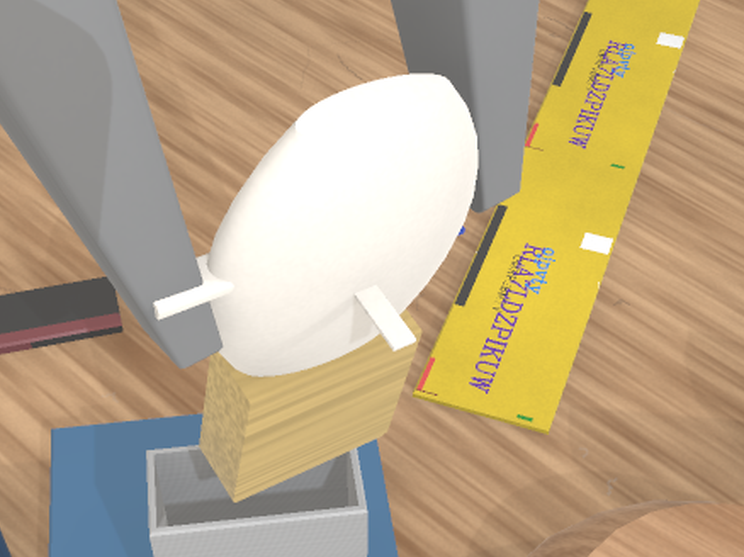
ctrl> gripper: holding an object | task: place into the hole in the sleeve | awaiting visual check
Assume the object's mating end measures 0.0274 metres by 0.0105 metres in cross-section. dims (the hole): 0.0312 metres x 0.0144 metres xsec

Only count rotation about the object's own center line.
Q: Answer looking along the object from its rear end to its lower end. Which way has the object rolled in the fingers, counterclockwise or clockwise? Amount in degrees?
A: Clockwise, 2°

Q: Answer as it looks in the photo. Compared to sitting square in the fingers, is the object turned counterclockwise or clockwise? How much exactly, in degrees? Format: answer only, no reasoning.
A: Clockwise, 2°

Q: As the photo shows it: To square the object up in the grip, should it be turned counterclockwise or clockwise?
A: Counterclockwise

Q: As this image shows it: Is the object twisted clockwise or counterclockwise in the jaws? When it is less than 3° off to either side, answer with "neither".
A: neither
